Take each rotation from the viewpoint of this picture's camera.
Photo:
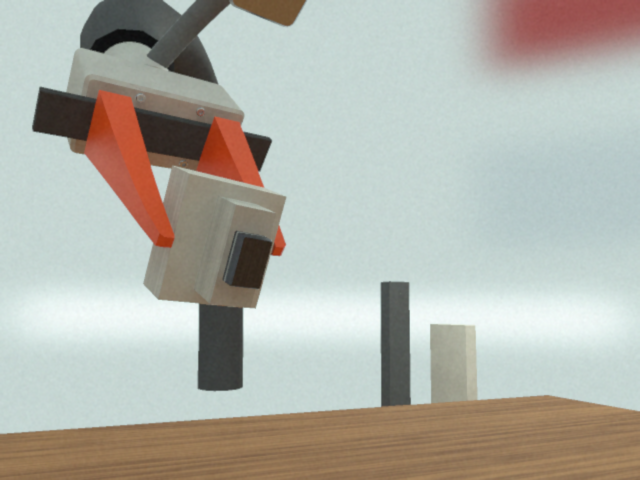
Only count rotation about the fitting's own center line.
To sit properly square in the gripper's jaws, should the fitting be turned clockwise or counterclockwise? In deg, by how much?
counterclockwise, 4°
